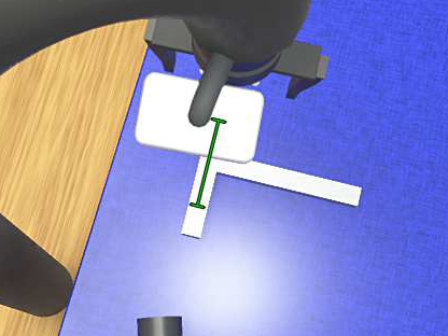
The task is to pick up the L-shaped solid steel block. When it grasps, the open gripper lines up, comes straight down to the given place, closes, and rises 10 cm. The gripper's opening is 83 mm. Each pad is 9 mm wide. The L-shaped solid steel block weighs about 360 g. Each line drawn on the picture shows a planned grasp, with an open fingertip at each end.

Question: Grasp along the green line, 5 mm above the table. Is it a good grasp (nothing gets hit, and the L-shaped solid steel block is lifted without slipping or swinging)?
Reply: No
